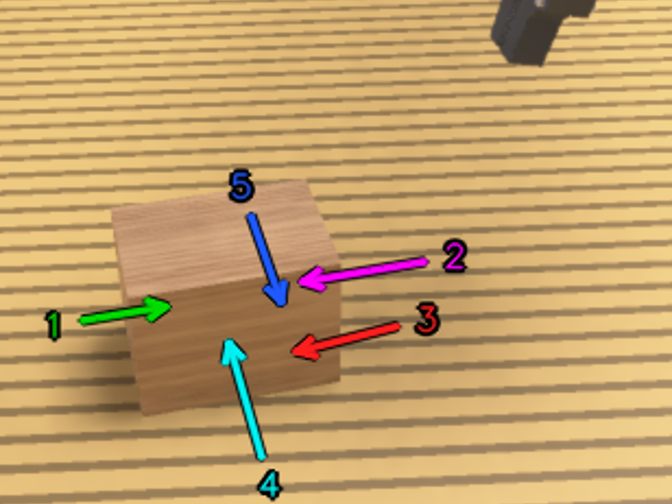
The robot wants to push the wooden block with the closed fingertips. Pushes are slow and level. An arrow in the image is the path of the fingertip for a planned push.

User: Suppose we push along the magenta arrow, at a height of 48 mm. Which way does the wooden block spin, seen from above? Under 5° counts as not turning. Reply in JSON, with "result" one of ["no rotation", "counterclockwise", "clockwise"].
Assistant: {"result": "clockwise"}
